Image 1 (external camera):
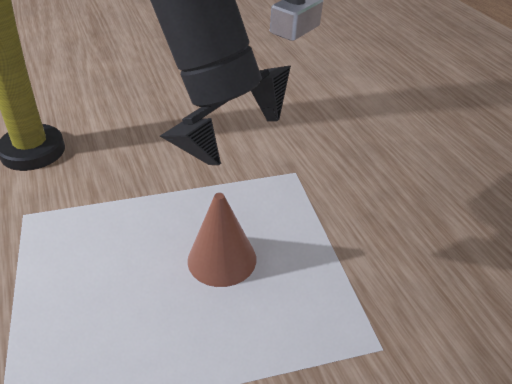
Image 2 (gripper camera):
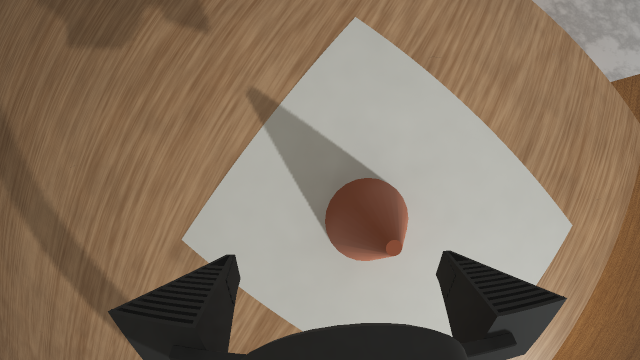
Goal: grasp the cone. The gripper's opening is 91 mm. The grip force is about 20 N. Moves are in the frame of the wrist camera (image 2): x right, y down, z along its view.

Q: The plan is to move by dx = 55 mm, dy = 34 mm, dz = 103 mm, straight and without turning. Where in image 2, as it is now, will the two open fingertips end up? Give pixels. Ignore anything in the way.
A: [343, 272] and [449, 265]

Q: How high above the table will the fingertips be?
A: 51 mm

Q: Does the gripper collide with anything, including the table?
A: No

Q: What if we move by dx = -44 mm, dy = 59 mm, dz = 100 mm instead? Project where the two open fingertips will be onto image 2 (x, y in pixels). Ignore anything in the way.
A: [223, 298] and [333, 301]

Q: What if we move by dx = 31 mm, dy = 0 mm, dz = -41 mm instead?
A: [301, 308] and [547, 281]

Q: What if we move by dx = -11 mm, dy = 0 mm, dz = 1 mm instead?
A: [215, 264] and [415, 264]

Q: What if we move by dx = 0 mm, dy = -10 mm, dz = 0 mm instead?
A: [237, 245] and [440, 242]
